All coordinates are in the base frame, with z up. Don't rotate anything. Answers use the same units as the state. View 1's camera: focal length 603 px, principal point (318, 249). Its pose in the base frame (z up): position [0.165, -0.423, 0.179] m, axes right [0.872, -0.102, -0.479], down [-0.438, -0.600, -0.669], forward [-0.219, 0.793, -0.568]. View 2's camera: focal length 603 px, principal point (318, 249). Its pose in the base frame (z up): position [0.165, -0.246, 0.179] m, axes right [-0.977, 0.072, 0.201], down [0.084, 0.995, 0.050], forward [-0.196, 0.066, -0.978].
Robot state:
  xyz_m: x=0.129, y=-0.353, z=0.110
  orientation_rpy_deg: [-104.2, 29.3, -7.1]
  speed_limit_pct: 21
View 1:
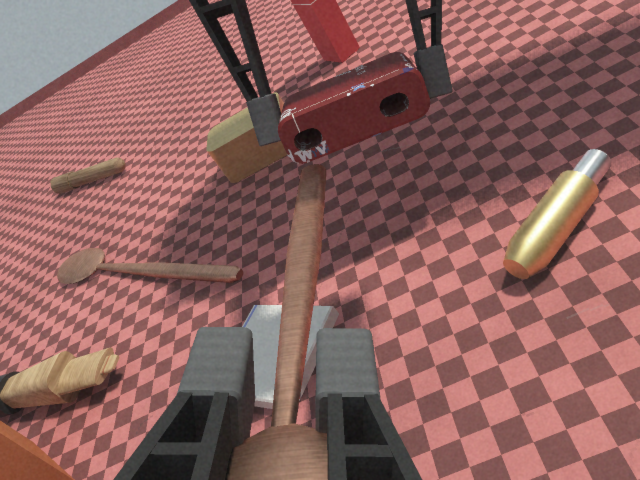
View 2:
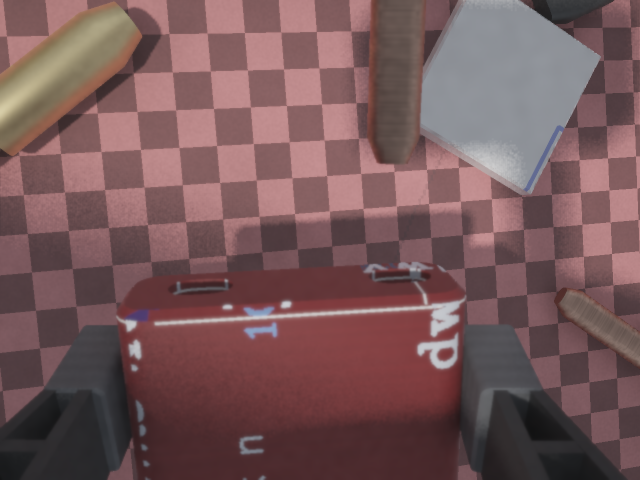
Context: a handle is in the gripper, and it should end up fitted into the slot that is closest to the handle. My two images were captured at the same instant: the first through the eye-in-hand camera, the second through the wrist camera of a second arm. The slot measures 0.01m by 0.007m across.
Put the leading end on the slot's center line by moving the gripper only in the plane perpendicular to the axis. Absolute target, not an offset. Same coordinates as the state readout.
x=0.129, y=-0.352, z=0.115
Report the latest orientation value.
[-104.2, 29.3, -7.1]
